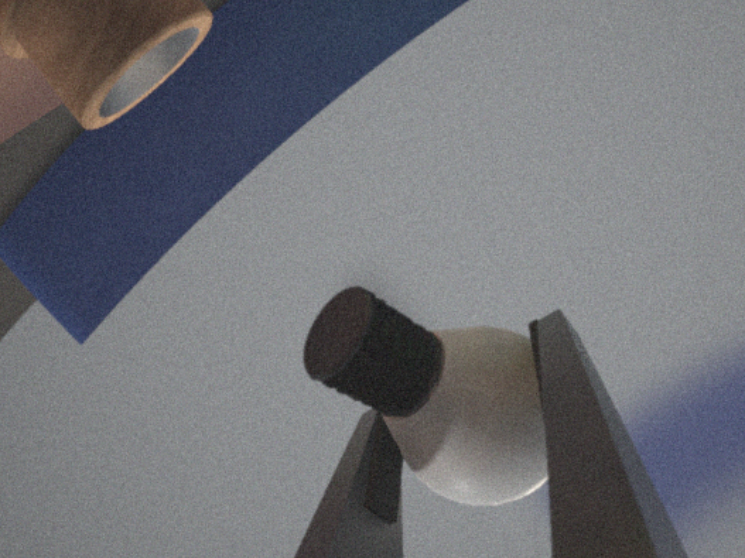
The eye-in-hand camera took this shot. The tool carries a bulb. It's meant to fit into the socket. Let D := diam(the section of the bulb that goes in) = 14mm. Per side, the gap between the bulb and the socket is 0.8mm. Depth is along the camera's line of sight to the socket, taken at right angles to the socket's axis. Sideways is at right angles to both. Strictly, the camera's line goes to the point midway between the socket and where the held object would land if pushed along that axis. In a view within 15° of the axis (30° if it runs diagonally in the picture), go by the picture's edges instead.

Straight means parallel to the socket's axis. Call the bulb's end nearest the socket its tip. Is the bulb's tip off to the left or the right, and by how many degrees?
The left, 12.4°
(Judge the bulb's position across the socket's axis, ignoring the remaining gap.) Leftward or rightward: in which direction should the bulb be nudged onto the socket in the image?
Rightward
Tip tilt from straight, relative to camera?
8.6° toward the camera.
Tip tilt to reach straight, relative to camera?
8.6° away from the camera.
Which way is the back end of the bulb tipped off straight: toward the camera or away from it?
The back end is tipped away from the camera.
